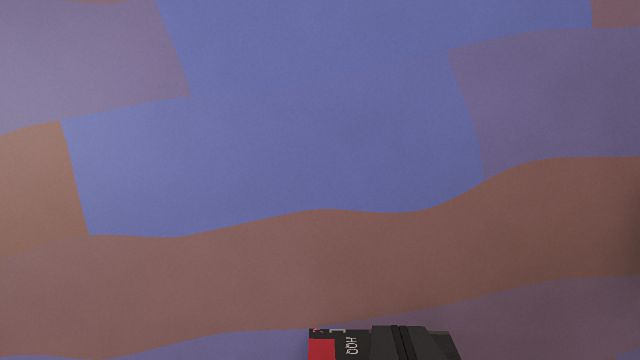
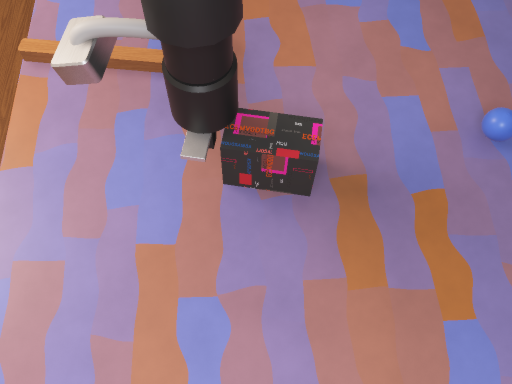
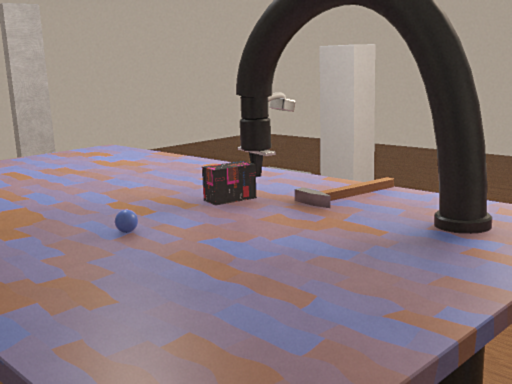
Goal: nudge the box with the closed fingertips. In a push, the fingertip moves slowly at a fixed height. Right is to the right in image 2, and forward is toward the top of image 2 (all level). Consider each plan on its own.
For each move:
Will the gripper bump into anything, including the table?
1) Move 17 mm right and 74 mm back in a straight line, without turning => Yes
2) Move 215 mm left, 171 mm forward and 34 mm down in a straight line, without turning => Yes
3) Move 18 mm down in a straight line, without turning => No
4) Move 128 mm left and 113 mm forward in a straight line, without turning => No
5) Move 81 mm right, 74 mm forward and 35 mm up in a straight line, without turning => Yes
